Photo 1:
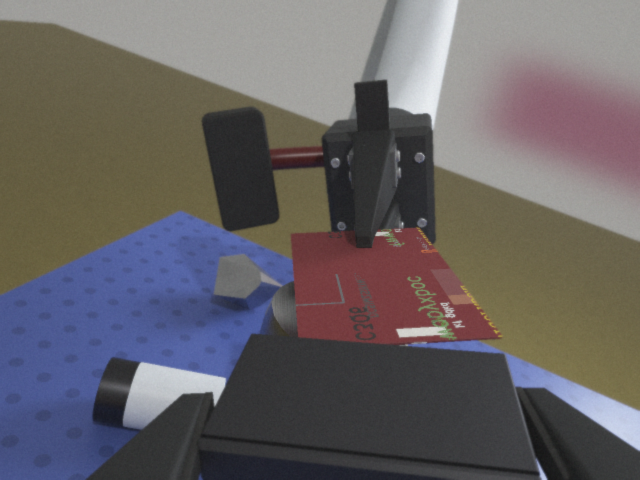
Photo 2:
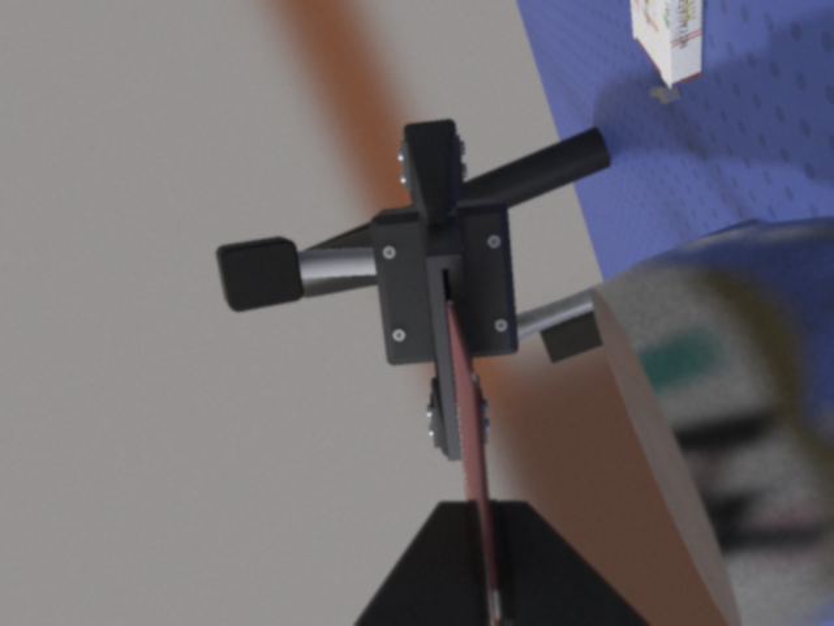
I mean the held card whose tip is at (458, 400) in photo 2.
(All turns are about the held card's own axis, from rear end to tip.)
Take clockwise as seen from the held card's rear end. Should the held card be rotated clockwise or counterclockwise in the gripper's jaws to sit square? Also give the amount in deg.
clockwise, 5°
